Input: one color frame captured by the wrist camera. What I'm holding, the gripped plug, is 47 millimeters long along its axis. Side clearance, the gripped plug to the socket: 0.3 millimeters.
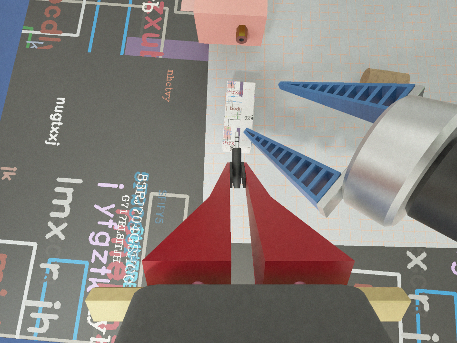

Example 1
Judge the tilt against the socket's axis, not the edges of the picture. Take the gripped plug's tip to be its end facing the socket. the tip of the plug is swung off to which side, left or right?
left

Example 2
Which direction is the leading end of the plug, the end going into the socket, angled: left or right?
left

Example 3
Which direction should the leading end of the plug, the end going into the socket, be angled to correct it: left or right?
right

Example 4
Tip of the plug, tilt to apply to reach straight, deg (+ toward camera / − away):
-4°
